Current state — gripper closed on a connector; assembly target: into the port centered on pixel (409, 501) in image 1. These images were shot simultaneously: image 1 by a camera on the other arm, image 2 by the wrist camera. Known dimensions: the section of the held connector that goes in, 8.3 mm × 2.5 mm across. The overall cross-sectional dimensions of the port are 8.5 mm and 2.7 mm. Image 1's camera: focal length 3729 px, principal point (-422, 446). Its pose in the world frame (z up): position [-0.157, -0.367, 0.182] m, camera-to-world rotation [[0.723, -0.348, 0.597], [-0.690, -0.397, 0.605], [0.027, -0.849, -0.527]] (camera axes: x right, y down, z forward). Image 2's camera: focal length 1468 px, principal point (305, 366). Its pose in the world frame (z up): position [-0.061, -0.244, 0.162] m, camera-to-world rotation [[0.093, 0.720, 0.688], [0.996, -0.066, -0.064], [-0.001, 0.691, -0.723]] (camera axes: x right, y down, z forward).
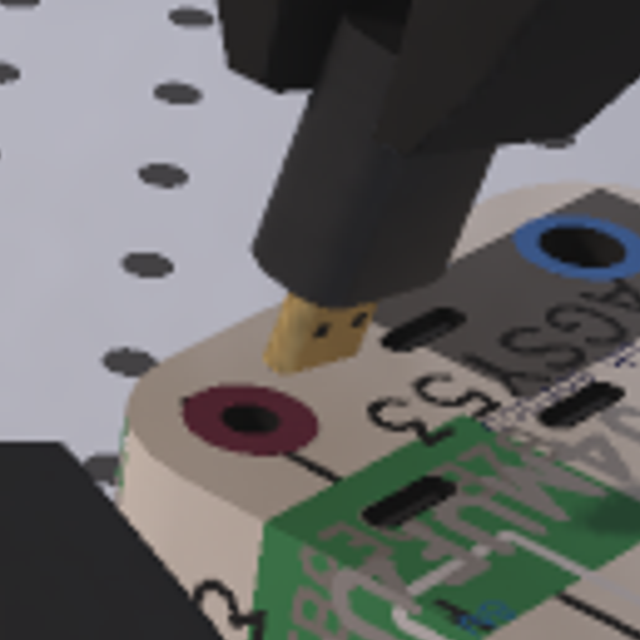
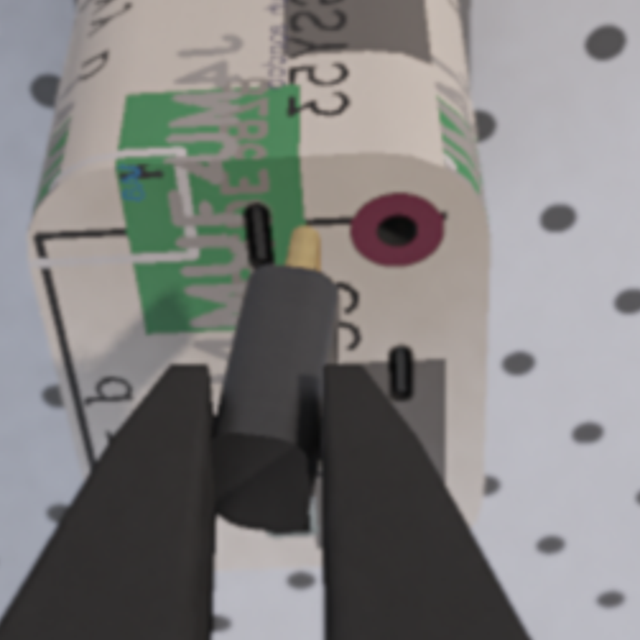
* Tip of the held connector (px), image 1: (309, 357)
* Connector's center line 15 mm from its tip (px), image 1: (388, 159)
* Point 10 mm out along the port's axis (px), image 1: (431, 372)
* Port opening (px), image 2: (259, 237)
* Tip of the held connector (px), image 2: (307, 257)
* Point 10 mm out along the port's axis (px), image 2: (256, 305)
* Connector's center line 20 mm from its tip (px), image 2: (269, 438)
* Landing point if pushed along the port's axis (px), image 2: (307, 181)
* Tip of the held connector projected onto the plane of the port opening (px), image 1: (287, 503)
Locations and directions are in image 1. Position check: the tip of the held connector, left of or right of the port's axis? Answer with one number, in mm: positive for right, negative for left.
-7.8
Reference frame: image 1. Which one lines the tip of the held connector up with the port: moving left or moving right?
Right
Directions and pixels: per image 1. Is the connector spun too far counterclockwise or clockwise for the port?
Clockwise
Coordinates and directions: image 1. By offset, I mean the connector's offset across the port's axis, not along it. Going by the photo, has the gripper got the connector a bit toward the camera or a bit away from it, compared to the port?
A bit toward the camera, 2.6 mm.
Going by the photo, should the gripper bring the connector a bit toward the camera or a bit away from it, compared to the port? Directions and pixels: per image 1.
A bit away from the camera, 2.6 mm.
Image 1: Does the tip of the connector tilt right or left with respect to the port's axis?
Left
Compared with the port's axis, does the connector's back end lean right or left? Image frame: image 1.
Right
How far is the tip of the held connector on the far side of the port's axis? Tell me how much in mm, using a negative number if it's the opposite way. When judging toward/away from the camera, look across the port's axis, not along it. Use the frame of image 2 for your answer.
-6.9
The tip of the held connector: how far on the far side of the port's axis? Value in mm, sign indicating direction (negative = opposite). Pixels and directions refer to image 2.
-6.9
